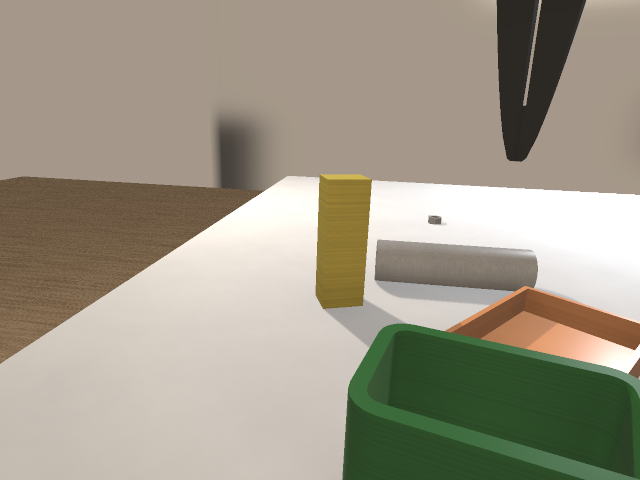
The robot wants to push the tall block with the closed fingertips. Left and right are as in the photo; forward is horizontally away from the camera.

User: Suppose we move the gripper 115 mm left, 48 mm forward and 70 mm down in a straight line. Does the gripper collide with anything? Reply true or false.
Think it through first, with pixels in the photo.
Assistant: Path of the gripper's tip: (516, 160) to (341, 232)
Height above the table: 133 mm to 64 mm
After 103 mm, a finger hits the tall block at (371, 179).
Answer: true
